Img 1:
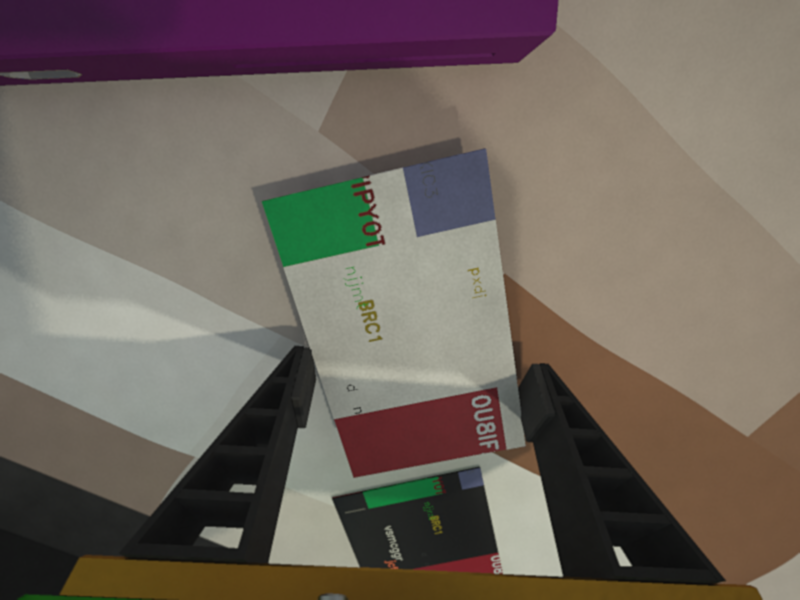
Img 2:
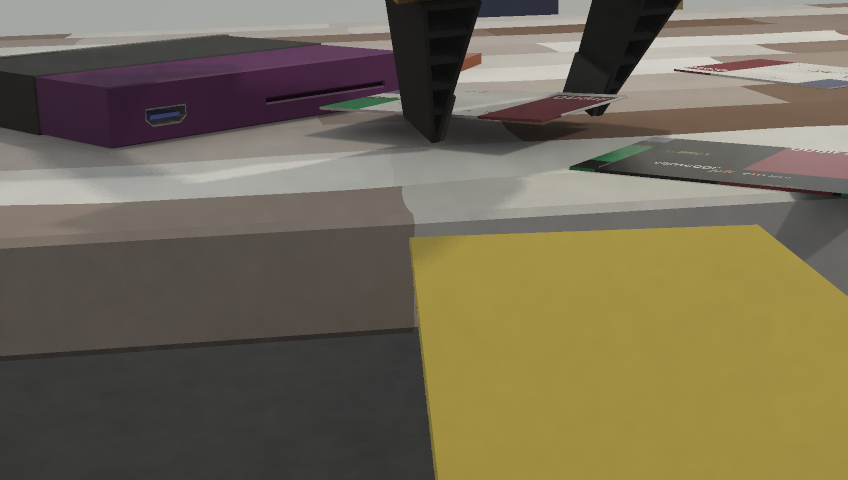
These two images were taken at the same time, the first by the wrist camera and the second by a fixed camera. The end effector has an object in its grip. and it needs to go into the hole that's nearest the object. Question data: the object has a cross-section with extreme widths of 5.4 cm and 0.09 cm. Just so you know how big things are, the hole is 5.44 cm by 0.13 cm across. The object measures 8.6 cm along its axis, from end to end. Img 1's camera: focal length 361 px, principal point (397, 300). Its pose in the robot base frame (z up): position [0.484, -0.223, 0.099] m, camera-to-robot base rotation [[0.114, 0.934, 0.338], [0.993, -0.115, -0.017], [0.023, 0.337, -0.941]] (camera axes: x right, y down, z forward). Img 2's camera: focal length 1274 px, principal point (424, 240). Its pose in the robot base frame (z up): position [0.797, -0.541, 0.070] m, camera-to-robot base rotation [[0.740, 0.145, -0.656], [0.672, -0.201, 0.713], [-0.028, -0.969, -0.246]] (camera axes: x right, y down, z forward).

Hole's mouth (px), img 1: (364, 60)
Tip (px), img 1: (371, 174)
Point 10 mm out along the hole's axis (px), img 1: (367, 112)
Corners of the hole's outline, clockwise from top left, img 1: (239, 65), (488, 54), (486, 56), (242, 66)
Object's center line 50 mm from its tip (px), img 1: (414, 360)
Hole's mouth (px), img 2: (327, 92)
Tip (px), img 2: (369, 97)
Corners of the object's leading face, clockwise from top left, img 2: (321, 106), (413, 86), (413, 89), (322, 108)
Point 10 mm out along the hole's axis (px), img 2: (345, 94)
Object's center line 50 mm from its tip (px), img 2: (489, 103)
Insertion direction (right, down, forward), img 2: [-0.69, -0.16, 0.70]
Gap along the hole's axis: 23 mm
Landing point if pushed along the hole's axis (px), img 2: (327, 92)
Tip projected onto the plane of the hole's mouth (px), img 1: (364, 60)
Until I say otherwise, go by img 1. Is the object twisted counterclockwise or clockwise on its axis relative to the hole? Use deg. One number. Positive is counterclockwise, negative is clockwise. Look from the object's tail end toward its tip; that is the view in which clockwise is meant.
0
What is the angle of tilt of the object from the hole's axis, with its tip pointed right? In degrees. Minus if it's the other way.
-10
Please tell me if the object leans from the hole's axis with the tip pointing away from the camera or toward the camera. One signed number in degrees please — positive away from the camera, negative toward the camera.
2
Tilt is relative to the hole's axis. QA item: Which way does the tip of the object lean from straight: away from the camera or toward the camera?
The tip leans 2° away from the camera.
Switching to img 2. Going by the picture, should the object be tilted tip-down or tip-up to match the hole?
tip-up
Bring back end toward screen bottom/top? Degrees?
Toward screen bottom, 3°
